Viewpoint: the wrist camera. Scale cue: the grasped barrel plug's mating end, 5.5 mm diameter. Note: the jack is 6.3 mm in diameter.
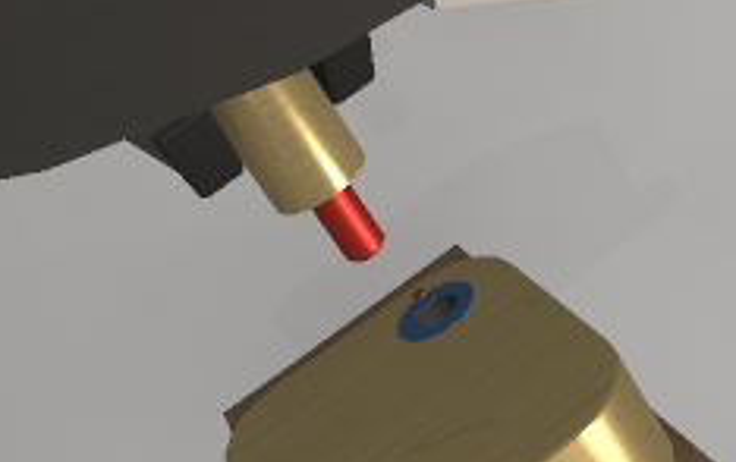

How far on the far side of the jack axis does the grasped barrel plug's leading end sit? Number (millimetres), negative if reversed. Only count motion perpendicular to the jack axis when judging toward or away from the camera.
-0.2
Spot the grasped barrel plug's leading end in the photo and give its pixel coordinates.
[368, 251]
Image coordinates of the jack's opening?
[435, 311]
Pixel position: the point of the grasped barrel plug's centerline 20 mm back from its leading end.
[278, 121]
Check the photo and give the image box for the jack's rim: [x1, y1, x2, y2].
[413, 294, 457, 328]
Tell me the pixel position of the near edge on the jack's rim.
[442, 321]
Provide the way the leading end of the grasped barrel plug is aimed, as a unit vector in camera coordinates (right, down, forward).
[0.50, 0.78, 0.37]
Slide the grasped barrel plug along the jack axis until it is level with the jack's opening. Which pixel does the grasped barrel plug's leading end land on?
[418, 323]
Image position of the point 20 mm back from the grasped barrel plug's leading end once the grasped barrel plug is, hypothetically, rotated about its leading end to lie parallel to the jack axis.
[279, 120]
